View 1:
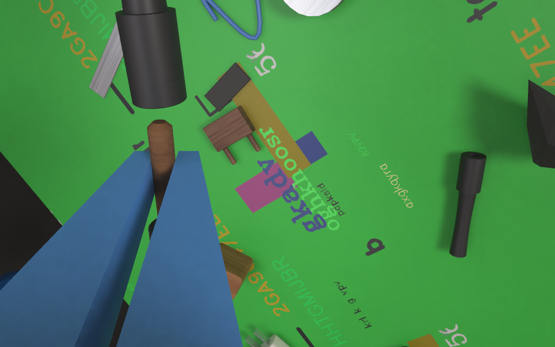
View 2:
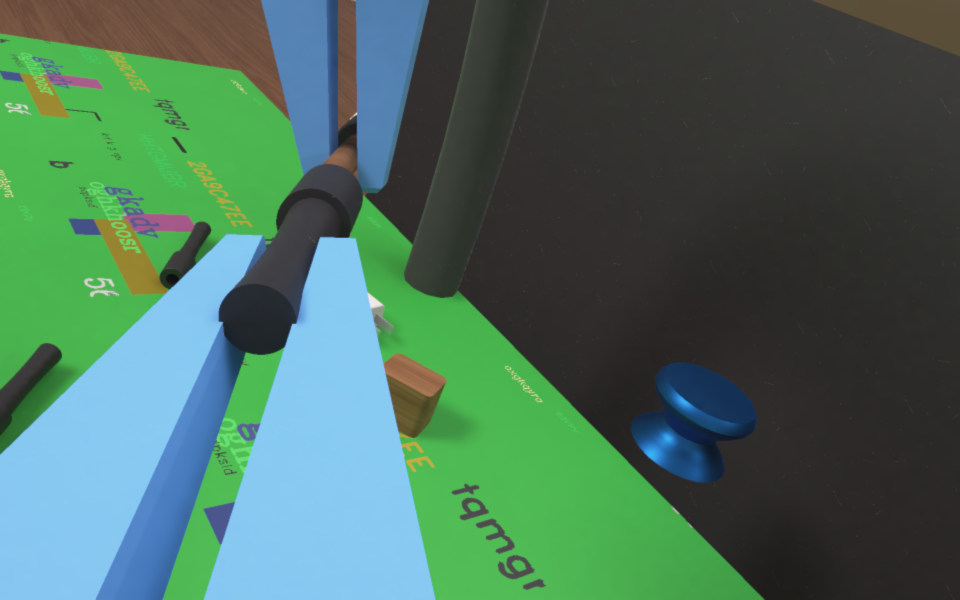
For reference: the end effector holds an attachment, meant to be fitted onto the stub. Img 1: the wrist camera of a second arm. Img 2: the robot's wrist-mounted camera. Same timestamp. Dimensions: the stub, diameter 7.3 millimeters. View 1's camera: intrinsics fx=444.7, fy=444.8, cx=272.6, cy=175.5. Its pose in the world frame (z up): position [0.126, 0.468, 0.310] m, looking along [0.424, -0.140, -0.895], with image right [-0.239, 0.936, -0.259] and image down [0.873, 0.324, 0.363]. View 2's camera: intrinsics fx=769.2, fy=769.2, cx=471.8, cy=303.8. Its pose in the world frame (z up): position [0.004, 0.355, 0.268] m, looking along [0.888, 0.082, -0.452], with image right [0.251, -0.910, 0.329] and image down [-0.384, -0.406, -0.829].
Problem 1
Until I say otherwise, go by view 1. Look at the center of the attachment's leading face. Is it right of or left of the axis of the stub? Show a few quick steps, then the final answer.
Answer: Leading end at (160, 100), stub at (159, 121)
Gap along the axis ≈ 5.1 mm
Pushed straight on, it lands at (161, 116)
Its miss has a component of 3.1 px right
Scale that way ≈ 3.51 px/mm
Offset = 3.1 / 3.51 = 0.9 mm
Final answer: Right
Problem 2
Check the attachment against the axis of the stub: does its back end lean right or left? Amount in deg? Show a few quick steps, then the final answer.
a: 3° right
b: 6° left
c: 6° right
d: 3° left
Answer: Leading end at (160, 100)
20 mm back along its center line: (148, 29)
If it were straight, that would be at (152, 28)
The difference has a component of 4.1 px left
At about 3.81 px/mm, that's 4.1 / 3.81 = 1.1 mm
Its back end leans asin(1.1 / 20) = 3° that way, so its leading end points right
Final answer: d
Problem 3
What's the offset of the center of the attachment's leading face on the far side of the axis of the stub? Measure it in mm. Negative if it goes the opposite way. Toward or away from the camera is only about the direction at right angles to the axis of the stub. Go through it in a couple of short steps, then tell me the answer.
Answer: View 1: leading end at (160, 100), stub at (159, 121)
View 2: leading end at (330, 195), stub at (334, 174)
Let g be the gap along the axis, d the offset away from view 1's camera, and s the offset to the right in view 1
s ≈ 0.9 mm
In view 1 it looks 6.2 mm out along the axis: 0.94 g + 0.35 d = 6.2
In view 2 it looks 2.7 mm across the axis (right is positive): 0.8 d - 0.6 s = 2.7
Solving: g = 5.1 mm, d = 4.0 mm
Final answer: 4.0
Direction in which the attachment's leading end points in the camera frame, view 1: [0.03, 0.88, 0.47]
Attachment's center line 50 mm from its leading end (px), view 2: (290, 264)
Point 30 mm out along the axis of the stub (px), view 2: (305, 206)
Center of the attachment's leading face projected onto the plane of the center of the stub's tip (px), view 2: (334, 190)
